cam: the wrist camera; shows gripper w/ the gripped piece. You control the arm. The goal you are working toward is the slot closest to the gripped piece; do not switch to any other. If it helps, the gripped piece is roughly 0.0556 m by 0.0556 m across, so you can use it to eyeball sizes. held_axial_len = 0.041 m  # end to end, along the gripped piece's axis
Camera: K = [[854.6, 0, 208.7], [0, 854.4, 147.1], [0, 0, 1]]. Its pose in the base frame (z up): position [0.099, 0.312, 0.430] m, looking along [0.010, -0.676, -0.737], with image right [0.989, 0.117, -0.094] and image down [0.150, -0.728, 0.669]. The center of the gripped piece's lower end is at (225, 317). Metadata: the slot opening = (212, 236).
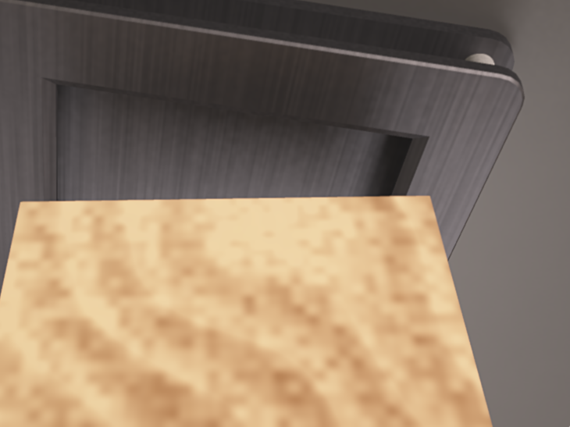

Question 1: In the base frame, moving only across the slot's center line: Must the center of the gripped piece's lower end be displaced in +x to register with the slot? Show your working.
Move right ≈ -3.6 mm, along [1.00, 0.05, 0.00]
Move away from the camera ≈ 5.0 mm, along [0.05, -1.00, 0.00]
x: -3.6 × 1.0 + 5.0 × 0.05 = -3.4 mm
Answer: No

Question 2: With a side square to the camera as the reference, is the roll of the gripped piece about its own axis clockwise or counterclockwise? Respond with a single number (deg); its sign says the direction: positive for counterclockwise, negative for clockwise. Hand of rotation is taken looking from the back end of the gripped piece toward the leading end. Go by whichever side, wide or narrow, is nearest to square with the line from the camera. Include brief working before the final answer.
Across its leading end, its midline runs from (53, 319) to (397, 314)
Square to the camera, that would run from (53, 321) to (397, 313)
So it's rolled about 1° clockwise
Answer: -1

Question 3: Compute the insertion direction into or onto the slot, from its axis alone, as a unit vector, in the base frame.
[0.00, 0.00, -1.00]

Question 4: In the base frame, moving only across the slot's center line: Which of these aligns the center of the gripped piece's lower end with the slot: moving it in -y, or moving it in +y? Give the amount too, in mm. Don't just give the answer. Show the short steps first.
Move right ≈ -3.6 mm, along [1.00, 0.05, 0.00]
Move away from the camera ≈ 5.0 mm, along [0.05, -1.00, 0.00]
y: -3.6 × 0.05 + 5.0 × -1.0 = -5.2 mm
Answer: -y, 5.2 mm

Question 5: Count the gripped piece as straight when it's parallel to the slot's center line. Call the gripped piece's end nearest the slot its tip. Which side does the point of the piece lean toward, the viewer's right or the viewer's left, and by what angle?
The viewer's left, 6°

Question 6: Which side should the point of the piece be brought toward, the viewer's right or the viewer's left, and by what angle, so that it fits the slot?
The viewer's right, 6°

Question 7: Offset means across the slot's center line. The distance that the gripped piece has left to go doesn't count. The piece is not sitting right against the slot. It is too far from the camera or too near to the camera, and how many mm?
Too near to the camera, by 5.0 mm.

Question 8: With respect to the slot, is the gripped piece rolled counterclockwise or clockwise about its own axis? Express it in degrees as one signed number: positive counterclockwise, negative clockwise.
8

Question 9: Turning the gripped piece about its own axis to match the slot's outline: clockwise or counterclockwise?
Clockwise

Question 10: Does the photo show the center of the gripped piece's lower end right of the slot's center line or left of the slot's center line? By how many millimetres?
Right, 3.6 mm

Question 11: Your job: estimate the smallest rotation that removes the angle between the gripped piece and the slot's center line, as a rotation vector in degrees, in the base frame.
[0, -6, 0]

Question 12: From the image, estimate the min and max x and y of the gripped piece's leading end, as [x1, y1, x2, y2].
[25, 195, 424, 409]

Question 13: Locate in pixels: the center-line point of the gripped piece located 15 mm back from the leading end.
(227, 402)

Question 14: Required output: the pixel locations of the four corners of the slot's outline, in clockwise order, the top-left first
(53, 89), (413, 143), (334, 349), (55, 308)

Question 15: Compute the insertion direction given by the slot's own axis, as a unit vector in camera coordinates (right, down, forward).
[0.09, -0.67, 0.74]

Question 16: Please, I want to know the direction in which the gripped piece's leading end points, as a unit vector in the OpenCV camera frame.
[-0.01, -0.68, 0.73]

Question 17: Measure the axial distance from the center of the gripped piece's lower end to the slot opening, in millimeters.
21.2 mm

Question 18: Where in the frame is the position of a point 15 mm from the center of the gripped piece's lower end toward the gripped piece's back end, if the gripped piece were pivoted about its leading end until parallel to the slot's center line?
(216, 401)

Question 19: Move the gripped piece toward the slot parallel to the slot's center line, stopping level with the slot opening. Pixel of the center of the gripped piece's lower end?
(234, 219)
